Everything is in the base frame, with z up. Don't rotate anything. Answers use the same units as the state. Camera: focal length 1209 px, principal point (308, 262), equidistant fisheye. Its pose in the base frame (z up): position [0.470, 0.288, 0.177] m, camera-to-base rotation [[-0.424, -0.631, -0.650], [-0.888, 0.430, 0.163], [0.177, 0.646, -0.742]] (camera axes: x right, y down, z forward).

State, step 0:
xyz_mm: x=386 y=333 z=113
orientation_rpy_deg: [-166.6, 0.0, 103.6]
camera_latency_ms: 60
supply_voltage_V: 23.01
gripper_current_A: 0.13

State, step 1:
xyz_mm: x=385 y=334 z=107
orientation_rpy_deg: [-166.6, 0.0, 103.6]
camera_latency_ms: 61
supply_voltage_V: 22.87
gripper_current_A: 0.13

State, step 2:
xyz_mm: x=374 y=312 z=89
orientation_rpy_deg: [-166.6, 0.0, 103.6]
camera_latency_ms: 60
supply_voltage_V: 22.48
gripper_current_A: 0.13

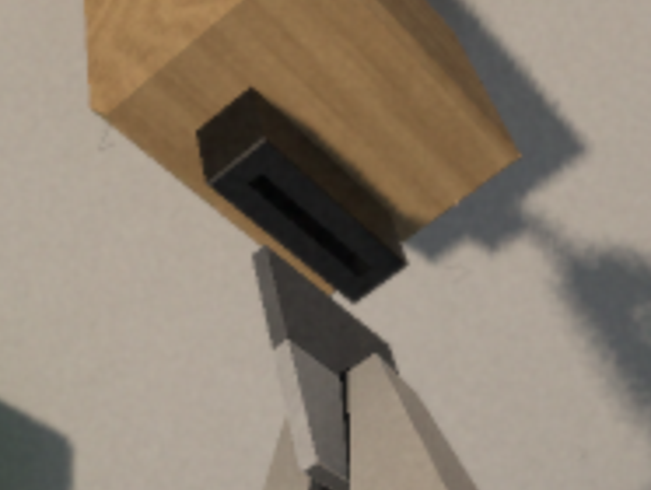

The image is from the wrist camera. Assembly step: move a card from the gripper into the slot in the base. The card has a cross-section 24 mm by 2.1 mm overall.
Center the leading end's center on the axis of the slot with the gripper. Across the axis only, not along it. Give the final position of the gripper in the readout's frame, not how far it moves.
x=367 y=313 z=89

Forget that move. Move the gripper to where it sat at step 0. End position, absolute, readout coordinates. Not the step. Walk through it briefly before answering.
Now at x=374 y=312 z=89
Move by x=12 y=21 z=24
x: 374 + 12 = 386
y: 312 + 21 = 333
z: 89 + 24 = 113
Answer: x=386 y=333 z=113

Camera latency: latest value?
60 ms
